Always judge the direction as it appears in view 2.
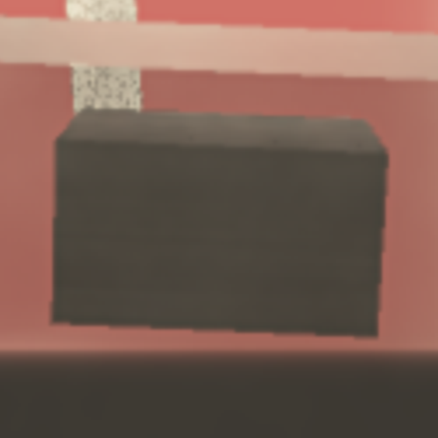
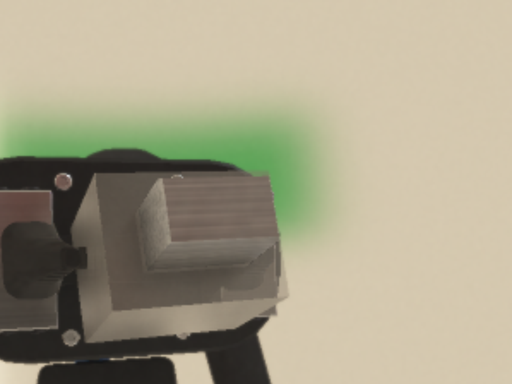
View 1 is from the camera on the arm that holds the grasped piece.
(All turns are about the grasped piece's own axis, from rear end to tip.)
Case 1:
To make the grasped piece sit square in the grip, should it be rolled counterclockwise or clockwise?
clockwise
